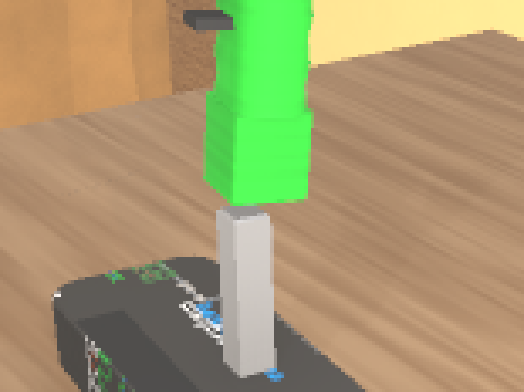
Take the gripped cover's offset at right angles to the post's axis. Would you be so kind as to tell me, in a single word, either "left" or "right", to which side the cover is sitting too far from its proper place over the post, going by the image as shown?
right
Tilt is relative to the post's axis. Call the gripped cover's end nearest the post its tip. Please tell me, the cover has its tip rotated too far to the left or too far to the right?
Too far to the left.
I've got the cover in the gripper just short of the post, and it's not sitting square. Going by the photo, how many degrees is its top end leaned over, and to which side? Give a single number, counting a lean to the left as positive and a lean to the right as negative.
-5°
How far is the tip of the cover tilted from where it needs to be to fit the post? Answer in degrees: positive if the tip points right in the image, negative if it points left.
-5°
